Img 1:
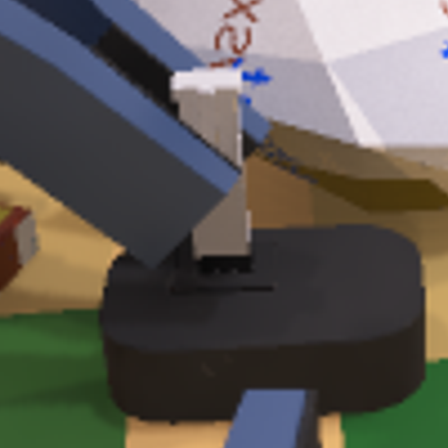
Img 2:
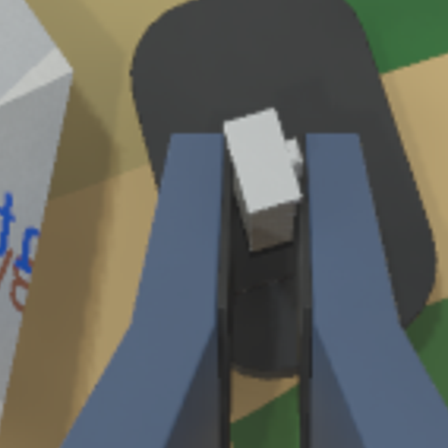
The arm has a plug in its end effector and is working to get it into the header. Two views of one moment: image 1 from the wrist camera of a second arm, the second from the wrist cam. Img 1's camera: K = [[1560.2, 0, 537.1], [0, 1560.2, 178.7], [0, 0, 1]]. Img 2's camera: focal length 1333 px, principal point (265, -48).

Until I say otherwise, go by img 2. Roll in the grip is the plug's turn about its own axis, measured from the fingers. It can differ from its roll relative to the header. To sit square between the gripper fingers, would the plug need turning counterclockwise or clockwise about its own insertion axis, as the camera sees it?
Clockwise
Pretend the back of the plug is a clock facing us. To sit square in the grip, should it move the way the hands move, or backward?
It should move the way the hands move, 16°.
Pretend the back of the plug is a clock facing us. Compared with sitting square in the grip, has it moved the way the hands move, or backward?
It has moved backward, 16°.
